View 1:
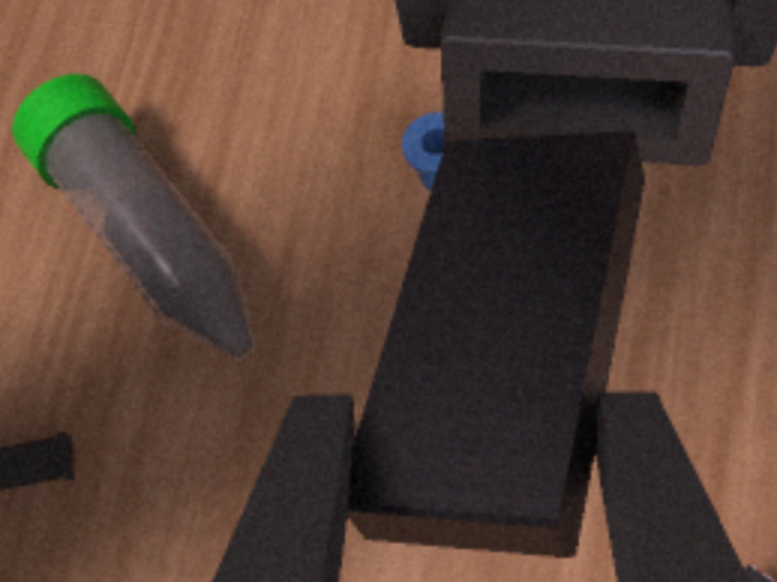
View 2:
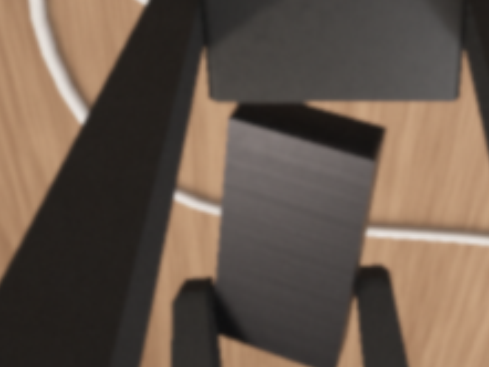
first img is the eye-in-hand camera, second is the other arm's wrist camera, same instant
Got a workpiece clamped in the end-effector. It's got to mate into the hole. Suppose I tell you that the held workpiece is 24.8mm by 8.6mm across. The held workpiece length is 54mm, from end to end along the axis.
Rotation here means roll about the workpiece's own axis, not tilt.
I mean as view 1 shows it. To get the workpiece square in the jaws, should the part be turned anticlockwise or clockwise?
Clockwise

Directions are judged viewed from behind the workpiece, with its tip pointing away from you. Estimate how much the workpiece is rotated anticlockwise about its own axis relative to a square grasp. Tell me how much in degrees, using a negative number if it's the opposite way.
16

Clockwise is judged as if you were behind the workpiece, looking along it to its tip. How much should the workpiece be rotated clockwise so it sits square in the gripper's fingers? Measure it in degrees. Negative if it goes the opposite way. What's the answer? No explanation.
16

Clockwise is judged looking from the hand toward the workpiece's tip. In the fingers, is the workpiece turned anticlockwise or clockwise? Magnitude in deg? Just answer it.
Anticlockwise, 16°
